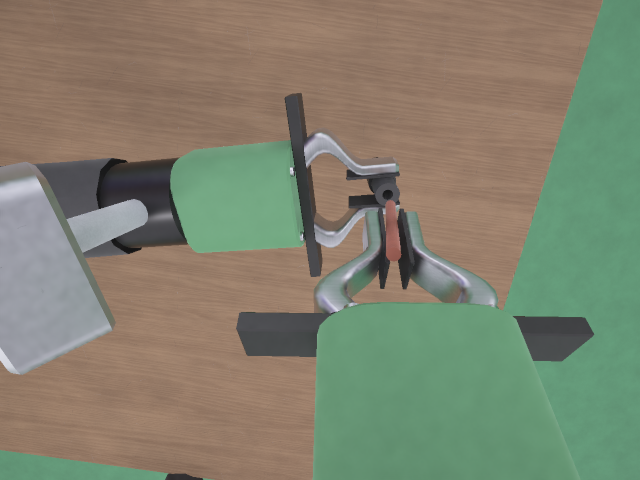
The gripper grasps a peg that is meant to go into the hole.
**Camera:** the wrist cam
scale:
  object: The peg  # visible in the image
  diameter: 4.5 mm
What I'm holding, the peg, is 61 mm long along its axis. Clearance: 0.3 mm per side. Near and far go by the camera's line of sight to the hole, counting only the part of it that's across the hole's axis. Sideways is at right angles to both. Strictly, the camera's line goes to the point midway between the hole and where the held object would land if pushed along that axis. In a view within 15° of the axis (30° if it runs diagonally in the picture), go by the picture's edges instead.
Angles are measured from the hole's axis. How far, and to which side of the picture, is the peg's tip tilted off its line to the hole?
5° to the right
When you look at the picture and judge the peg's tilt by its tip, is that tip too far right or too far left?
The tip is too far right.
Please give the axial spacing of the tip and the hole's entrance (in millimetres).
9
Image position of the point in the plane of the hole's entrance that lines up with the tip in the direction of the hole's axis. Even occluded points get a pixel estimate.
(387, 198)
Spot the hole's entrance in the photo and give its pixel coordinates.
(387, 194)
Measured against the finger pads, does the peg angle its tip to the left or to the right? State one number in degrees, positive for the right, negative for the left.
+8
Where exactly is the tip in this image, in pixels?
(390, 204)
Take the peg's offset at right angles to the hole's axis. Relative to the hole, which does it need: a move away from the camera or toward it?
toward
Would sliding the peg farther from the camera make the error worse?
Yes
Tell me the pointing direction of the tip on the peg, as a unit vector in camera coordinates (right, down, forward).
[0.17, -0.34, 0.92]
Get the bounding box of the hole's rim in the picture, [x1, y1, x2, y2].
[382, 189, 393, 199]
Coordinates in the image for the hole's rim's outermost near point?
(385, 190)
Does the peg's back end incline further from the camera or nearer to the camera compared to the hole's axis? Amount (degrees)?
10 degrees nearer
